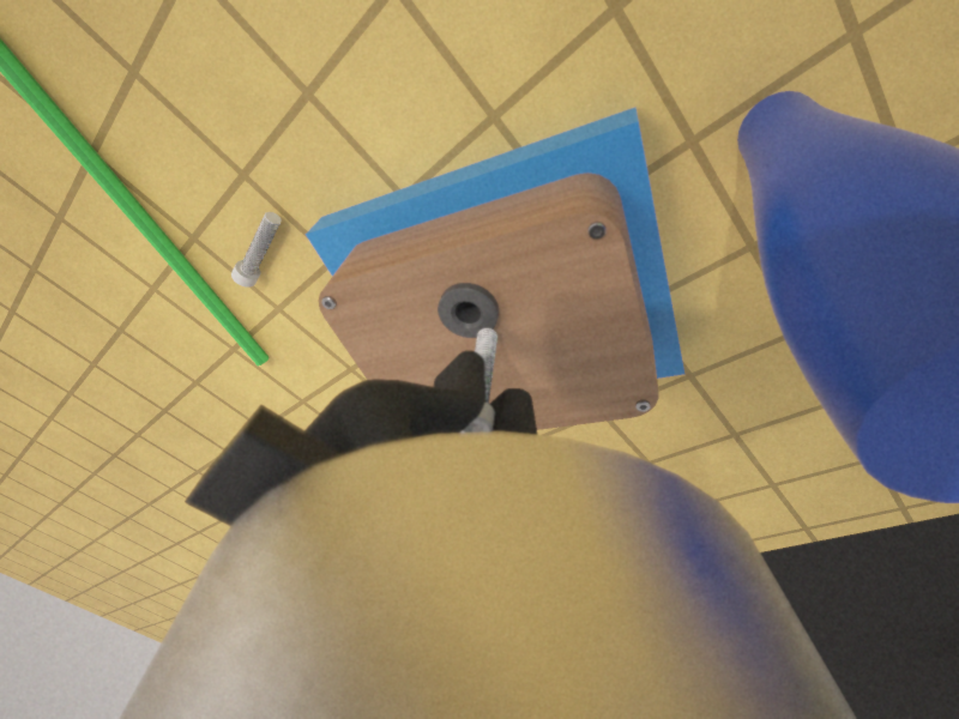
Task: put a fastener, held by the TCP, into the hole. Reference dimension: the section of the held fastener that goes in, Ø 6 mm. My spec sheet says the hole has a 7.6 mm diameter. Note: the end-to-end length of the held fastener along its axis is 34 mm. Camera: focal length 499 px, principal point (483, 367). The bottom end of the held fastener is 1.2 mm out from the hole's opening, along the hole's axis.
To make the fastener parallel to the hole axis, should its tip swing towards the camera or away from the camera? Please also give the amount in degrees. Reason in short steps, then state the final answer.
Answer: Tip at (487, 335)
30 mm back along its center line: (475, 416)
If it were straight, that would be at (467, 410)
The difference has a component of 3.6 px away from the camera
At about 2.71 px/mm, that's 3.6 / 2.71 = 1.3 mm
Its rear end leans asin(1.3 / 30) = 2° that way, so its tip points towards the camera
So: 2° away

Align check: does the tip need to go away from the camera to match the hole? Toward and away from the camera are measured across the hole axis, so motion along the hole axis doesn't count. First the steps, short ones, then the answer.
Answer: Tip at (487, 335), hole at (467, 314)
Gap along the axis ≈ 1.2 mm
Pushed straight in, it lands at (488, 332)
Its miss has a component of 11.0 px away from the camera
Scale that way ≈ 2.73 px/mm
Offset = 11.0 / 2.73 = 4.0 mm
So: No

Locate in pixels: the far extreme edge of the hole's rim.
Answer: (464, 324)

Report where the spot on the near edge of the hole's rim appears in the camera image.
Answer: (470, 304)

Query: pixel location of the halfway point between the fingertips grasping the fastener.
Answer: (483, 388)

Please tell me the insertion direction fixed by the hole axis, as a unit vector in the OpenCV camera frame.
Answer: [0.17, -0.66, 0.73]

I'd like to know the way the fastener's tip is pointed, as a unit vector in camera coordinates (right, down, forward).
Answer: [0.11, -0.71, 0.70]
